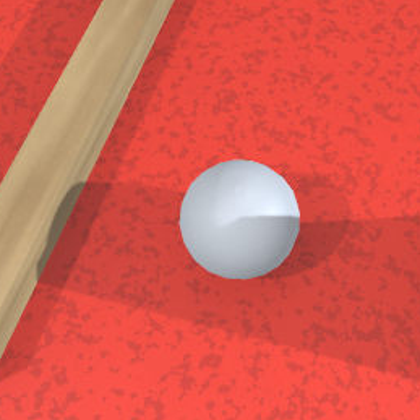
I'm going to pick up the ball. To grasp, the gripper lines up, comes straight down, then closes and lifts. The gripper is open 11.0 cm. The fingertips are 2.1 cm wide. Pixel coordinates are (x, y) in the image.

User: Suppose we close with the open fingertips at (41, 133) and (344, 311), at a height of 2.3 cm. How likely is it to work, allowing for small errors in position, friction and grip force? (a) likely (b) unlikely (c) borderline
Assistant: c
